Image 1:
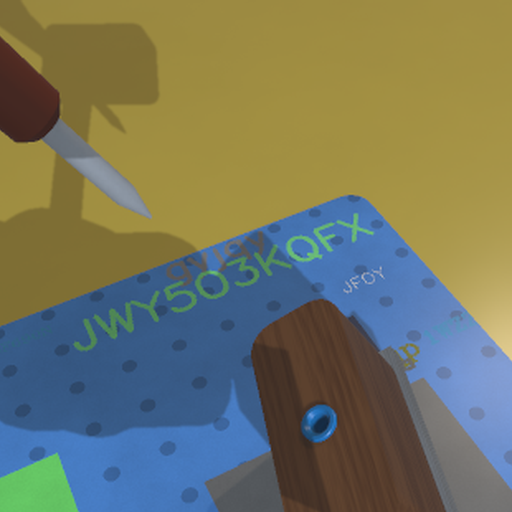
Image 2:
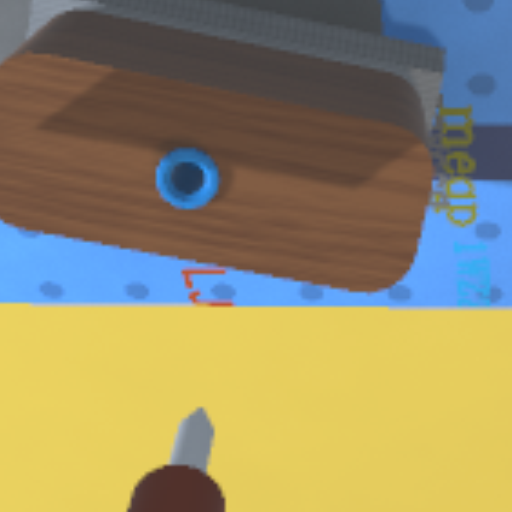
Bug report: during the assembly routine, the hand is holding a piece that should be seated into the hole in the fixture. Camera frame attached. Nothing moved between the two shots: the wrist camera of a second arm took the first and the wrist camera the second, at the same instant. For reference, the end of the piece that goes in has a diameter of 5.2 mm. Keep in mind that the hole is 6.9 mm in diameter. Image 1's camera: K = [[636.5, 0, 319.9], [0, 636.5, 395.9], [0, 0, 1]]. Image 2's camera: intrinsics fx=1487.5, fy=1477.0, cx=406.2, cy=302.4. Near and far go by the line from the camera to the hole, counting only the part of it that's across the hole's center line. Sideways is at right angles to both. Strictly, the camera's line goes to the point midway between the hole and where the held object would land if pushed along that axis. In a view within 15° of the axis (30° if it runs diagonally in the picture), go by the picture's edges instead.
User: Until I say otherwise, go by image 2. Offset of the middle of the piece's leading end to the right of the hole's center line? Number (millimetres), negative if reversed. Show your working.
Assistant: Tip at (201, 409), hole at (187, 179)
Gap along the axis ≈ 85.0 mm
Pushed straight in, it lands at (243, 232)
Its miss has a component of 70.0 px to the right
Scale that way ≈ 5.03 px/mm
Offset = 70.0 / 5.03 = 13.9 mm
=> 13.9
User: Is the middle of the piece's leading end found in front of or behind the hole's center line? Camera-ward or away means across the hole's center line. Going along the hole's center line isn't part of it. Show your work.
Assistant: Image 2: tip at (201, 409), hole at (187, 179)
Image 1: tip at (150, 217), hole at (317, 422)
Let g be the gap along the axis, d the offset away from image 2's camera, and s the offset to the right in image 2
s ≈ 13.9 mm
In image 2 it looks 31.1 mm out along the axis: 0.3 g + 0.95 d - 0.07 s = 31.1
In image 1 it looks 56.2 mm out along the axis: 0.6 g - 0.5 d + 0.62 s = 56.2
Solving: g = 85.1 mm, d = 6.9 mm
=> behind
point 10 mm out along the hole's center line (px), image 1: (301, 410)
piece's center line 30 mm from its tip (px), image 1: (37, 117)
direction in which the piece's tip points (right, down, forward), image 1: [0.48, 0.39, 0.78]
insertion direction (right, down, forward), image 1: [0.48, 0.39, 0.78]
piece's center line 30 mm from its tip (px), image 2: (178, 505)
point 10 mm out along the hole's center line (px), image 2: (181, 193)
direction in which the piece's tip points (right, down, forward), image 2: [-0.03, -0.35, 0.94]
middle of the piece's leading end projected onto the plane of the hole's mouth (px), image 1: (331, 377)
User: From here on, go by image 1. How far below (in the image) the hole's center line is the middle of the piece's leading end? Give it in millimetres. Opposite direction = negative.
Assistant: -14.0
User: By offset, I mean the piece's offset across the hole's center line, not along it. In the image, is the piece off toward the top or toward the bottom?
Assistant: Top
